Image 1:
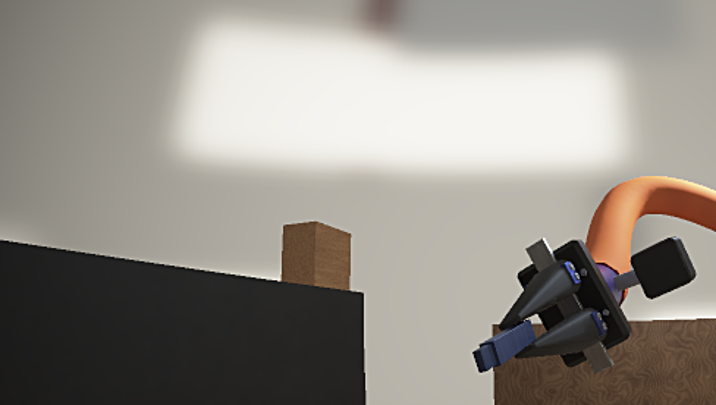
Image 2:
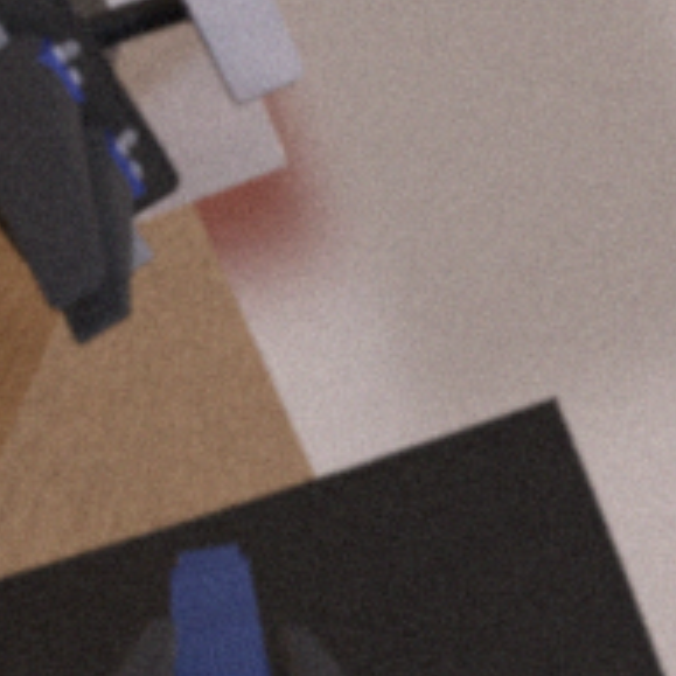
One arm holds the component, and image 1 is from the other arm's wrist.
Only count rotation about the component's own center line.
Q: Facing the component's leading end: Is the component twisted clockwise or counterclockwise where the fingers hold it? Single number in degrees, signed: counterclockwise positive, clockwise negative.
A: -13
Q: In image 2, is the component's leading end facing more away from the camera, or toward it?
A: Away
